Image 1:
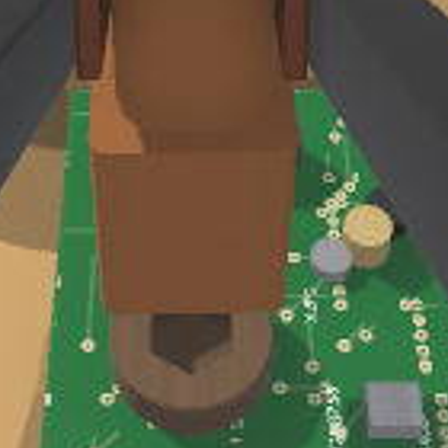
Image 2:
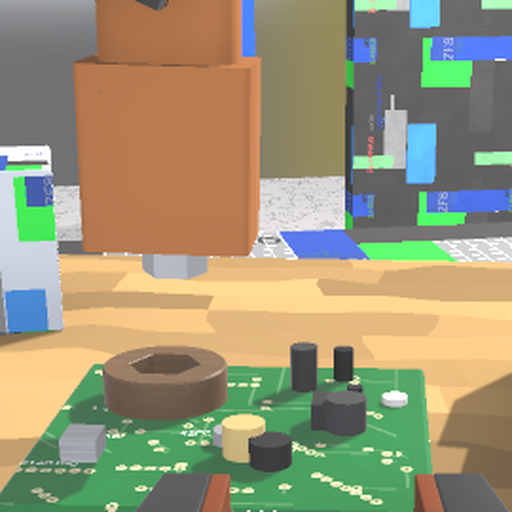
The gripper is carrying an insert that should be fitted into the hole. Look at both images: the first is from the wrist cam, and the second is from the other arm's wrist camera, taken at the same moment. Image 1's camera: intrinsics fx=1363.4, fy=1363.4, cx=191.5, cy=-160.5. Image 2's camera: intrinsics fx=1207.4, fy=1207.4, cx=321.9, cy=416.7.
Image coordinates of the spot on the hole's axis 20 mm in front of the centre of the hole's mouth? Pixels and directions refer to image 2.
[159, 261]

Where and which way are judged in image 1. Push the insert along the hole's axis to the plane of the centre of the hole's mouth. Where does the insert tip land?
[191, 312]

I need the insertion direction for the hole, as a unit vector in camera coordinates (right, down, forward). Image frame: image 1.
[0.00, 0.76, 0.65]

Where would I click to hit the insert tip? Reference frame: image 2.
[175, 272]

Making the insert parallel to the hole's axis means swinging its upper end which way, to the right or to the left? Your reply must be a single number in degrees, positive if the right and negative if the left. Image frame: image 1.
0

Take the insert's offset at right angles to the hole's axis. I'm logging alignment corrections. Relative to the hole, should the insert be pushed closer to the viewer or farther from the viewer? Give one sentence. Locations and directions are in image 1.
It should be pushed closer to the viewer.

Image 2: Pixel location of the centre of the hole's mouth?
[164, 363]

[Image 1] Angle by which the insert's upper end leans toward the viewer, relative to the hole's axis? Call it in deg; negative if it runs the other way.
-1

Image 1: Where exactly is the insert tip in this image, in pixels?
[191, 241]

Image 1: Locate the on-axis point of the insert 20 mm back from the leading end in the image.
[191, 148]

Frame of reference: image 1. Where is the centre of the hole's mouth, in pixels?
[191, 329]

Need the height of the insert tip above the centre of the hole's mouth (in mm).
18.0

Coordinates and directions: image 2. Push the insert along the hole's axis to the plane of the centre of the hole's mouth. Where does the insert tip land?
[179, 363]

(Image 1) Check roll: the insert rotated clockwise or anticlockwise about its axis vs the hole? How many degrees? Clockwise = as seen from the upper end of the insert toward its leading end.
1° anticlockwise

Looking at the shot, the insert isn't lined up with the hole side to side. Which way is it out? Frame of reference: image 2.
Right

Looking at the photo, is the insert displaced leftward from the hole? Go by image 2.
No
